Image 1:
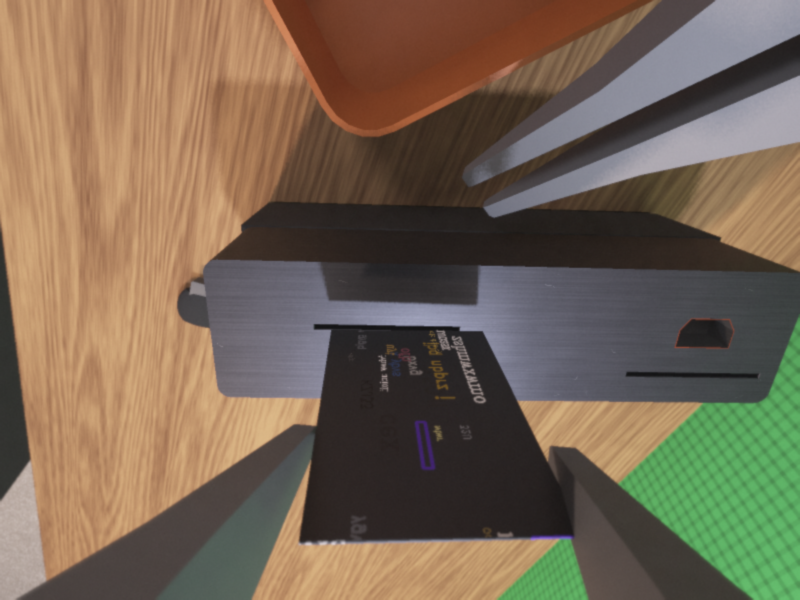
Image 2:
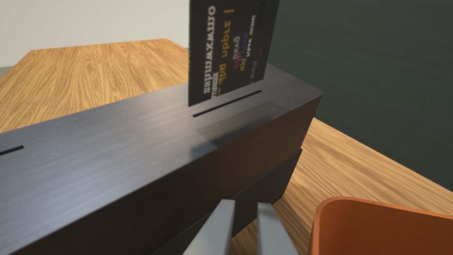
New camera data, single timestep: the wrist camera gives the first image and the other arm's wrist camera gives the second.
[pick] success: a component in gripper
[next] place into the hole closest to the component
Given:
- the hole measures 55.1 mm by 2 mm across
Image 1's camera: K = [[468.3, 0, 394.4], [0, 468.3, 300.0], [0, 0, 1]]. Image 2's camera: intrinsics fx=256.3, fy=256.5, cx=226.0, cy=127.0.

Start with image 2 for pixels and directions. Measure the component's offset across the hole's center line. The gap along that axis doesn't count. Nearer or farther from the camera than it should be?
nearer
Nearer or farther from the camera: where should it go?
farther
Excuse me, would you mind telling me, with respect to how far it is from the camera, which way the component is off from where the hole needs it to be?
Too near the camera
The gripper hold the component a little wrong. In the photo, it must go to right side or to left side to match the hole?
Right side
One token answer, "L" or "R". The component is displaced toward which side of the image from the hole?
L
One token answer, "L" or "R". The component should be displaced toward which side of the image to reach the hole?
R
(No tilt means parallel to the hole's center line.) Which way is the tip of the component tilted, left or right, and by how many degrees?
Right, 2 degrees
